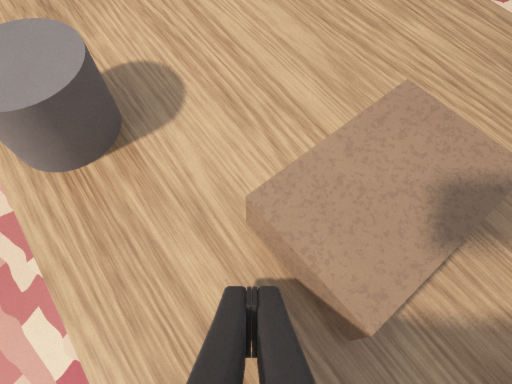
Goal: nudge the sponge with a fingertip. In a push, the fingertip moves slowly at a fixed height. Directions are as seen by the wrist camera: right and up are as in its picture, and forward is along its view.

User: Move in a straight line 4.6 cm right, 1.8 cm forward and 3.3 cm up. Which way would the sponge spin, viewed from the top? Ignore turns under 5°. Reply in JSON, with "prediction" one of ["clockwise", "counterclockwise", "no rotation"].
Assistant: {"prediction": "no rotation"}
